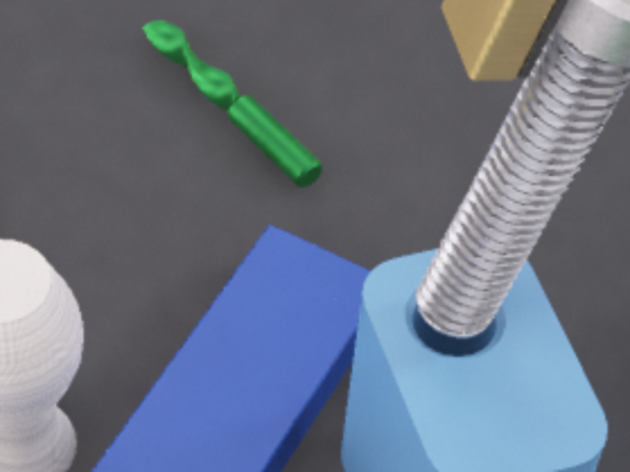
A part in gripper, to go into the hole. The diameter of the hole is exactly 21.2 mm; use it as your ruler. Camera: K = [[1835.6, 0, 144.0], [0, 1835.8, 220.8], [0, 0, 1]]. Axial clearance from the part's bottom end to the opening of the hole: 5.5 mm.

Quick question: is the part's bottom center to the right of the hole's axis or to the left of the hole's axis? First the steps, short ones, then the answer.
Bottom at (452, 307), hole at (455, 317)
Gap along the axis ≈ 5.5 mm
Pushed straight in, it lands at (450, 319)
Its miss has a component of 4.5 px to the left
Scale that way ≈ 4.04 px/mm
Offset = 4.5 / 4.04 = 1.1 mm
Final answer: Left
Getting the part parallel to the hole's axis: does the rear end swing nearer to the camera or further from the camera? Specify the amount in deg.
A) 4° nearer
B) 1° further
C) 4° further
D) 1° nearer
A
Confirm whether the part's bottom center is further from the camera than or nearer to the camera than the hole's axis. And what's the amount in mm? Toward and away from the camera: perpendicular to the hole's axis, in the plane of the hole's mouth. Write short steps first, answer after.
Bottom at (452, 307), hole at (455, 317)
Gap along the axis ≈ 5.5 mm
Pushed straight in, it lands at (450, 319)
Its miss has a component of 3.4 px nearer to the camera
Scale that way ≈ 3.23 px/mm
Offset = 3.4 / 3.23 = 1.1 mm
Final answer: 1.1 mm nearer
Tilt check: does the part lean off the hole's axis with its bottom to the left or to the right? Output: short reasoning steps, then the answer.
Bottom at (452, 307)
50 mm back along its center line: (521, 180)
If it were straight, that would be at (478, 179)
The difference has a component of 42.8 px to the right
At about 4.46 px/mm, that's 42.8 / 4.46 = 9.6 mm
Its rear end leans asin(9.6 / 50) = 11° that way, so its bottom points to the left
Final answer: Left
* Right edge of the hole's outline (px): (497, 325)
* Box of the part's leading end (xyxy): [417, 277, 487, 336]
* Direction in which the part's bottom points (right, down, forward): [-0.19, 0.61, 0.77]
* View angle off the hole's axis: 36°
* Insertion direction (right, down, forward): [0.01, 0.62, 0.79]
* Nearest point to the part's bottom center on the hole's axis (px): (457, 304)
